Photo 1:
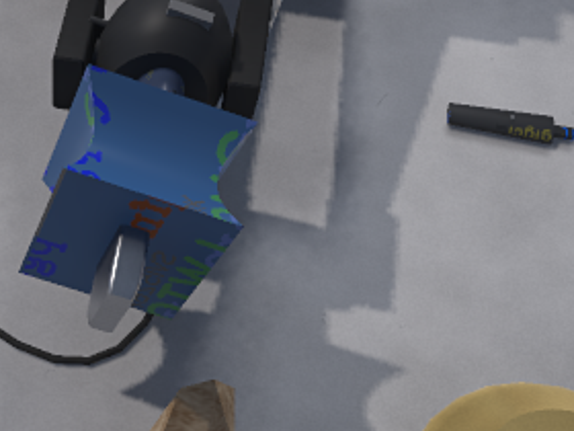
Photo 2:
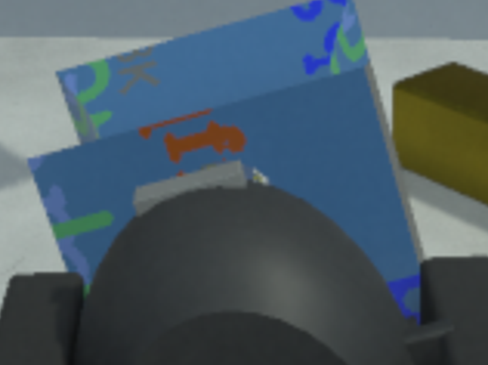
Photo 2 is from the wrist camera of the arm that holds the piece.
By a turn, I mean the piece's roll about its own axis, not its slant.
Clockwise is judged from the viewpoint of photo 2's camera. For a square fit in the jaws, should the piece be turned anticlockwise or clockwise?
Clockwise
